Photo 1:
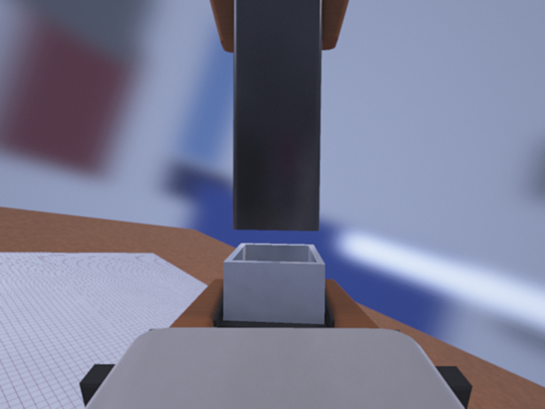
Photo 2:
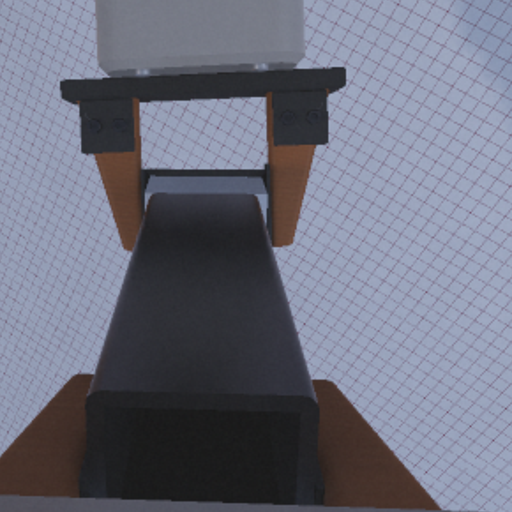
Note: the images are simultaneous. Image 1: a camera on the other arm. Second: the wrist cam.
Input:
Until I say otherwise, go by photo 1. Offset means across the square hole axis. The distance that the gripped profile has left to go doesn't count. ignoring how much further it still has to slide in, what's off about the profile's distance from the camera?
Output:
it's too close
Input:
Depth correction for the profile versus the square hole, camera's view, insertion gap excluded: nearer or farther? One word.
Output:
farther
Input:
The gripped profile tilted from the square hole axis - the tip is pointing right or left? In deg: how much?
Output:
0°
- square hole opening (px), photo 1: (275,251)
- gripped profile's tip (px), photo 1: (276,225)
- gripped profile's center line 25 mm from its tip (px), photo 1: (277,162)
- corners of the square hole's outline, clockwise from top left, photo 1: (245,244), (308,245), (316,262), (232,260)
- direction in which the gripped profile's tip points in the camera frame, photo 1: [-0.01, 1.00, 0.02]
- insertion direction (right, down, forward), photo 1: [-0.01, 1.00, 0.02]
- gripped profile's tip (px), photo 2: (203,245)
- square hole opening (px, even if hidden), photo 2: (205,251)
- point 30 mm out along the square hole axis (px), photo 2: (205,292)
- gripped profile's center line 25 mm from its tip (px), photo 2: (202,280)
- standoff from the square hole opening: 12.0 mm
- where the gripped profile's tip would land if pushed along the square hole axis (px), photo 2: (203,231)
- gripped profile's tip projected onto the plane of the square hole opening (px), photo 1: (276,255)
